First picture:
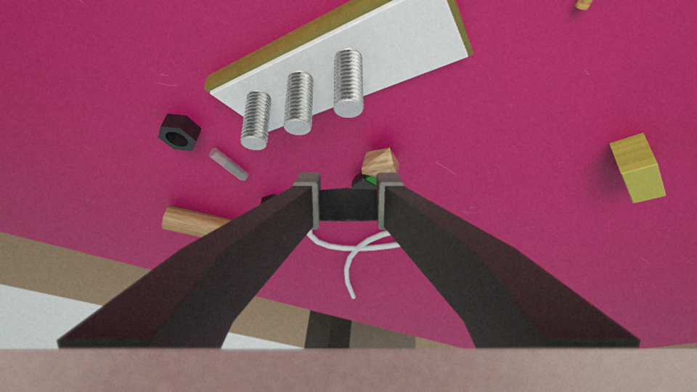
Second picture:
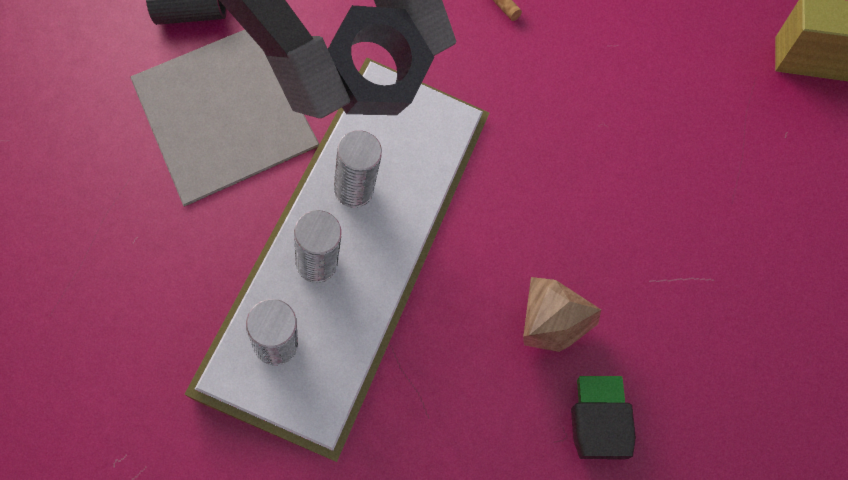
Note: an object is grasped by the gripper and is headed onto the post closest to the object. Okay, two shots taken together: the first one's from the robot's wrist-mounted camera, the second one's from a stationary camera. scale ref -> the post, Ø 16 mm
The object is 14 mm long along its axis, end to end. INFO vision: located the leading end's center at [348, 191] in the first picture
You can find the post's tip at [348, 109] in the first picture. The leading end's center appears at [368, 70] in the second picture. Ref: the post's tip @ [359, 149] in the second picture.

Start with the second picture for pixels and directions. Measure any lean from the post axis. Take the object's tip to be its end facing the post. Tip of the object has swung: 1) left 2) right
1

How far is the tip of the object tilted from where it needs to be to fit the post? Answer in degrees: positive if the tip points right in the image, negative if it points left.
-11.8°

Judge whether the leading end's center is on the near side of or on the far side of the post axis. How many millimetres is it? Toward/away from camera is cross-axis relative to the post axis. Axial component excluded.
1 mm to the far side

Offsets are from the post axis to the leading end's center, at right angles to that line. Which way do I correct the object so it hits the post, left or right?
right

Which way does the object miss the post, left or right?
left

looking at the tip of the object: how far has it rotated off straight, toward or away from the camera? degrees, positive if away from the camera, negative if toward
+12.8°

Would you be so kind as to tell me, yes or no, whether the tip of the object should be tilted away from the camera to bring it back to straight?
No
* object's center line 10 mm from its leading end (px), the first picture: [348, 212]
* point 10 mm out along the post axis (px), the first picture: [348, 125]
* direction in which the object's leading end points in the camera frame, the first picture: [0.00, -1.00, 0.10]
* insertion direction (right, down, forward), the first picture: [0.00, -0.92, 0.39]
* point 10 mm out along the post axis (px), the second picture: [362, 135]
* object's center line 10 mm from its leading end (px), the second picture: [378, 58]
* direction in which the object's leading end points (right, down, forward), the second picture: [-0.33, 0.08, 0.94]
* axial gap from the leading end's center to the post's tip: 47 mm
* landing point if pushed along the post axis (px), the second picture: [357, 146]
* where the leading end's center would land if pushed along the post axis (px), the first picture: [348, 107]

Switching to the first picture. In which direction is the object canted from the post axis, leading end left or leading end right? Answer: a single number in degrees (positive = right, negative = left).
-0.1

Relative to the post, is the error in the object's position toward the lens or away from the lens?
Toward the lens

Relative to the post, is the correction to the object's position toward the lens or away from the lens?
Away from the lens
